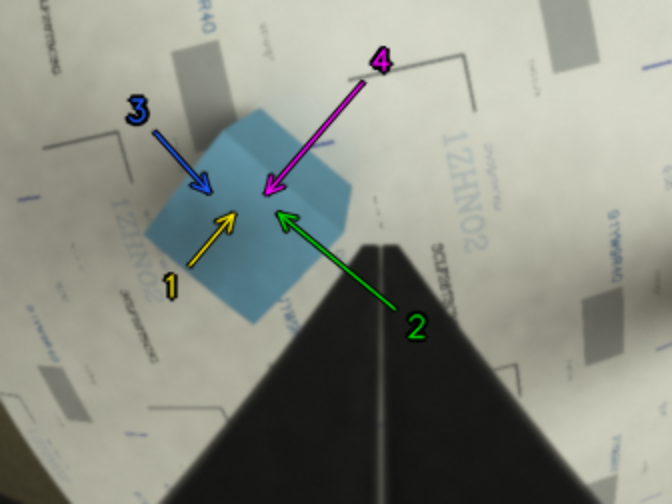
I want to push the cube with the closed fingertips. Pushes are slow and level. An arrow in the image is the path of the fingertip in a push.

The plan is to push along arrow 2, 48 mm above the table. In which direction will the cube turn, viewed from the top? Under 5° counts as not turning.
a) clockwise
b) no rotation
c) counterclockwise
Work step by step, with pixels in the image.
The push goes from (395, 309) to (279, 214).
In the image, it goes mostly left.
The center of mass is at (255, 210). Projected to the push's height, it's at (245, 224).
The push's line passes above the center of mass.
Pushing left, above the center of mass, turns it counterclockwise.
Answer: c
